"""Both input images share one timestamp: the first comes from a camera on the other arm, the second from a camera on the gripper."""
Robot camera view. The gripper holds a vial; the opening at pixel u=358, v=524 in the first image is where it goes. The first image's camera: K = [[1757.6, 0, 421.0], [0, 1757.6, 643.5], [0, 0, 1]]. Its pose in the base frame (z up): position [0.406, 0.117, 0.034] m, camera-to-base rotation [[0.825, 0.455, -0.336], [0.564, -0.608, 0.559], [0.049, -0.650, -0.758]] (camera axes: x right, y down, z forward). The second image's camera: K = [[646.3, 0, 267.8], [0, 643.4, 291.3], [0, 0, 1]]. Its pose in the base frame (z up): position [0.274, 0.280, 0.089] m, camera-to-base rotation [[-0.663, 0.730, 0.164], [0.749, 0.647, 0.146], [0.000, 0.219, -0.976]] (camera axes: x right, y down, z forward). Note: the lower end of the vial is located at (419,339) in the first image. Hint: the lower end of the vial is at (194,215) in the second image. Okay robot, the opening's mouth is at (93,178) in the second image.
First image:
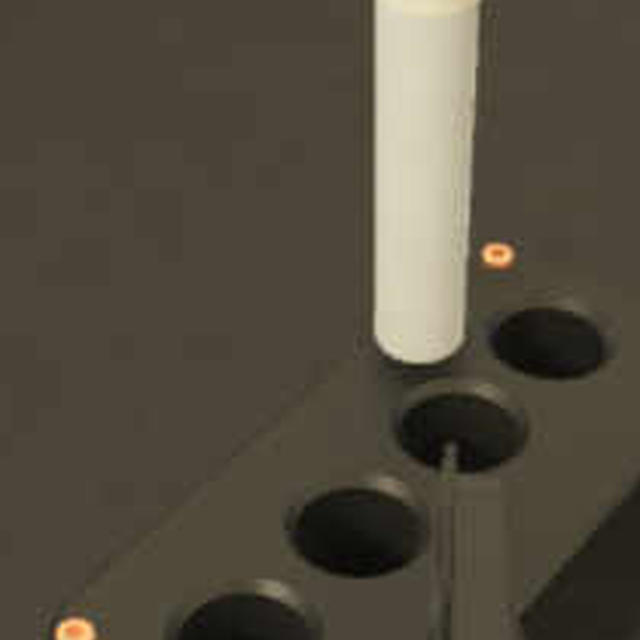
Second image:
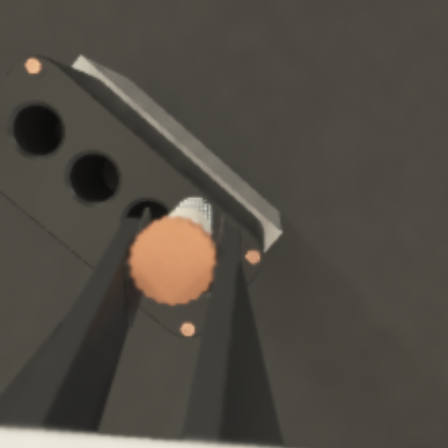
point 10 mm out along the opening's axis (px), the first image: (360,465)
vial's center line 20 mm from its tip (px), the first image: (422,210)
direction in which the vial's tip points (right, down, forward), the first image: [-0.02, 0.70, 0.71]
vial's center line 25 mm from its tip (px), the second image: (191,222)
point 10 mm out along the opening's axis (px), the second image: (84,180)
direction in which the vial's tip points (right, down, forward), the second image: [-0.07, -0.20, 0.98]
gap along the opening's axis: 1.8 mm
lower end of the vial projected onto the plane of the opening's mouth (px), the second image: (195,214)
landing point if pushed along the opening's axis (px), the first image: (418,349)
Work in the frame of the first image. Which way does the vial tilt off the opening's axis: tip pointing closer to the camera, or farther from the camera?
closer
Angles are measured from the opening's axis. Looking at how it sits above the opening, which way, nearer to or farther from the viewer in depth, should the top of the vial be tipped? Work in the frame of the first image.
Toward the viewer
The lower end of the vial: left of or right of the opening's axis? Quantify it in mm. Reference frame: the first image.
6.8 mm right
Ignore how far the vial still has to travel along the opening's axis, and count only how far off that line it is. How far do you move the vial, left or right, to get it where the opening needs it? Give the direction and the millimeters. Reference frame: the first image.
6.8 mm left
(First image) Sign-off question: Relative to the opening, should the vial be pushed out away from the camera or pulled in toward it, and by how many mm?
In toward the camera, 34.1 mm
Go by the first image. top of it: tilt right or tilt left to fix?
right
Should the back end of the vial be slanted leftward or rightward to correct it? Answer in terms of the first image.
It should be slanted rightward.
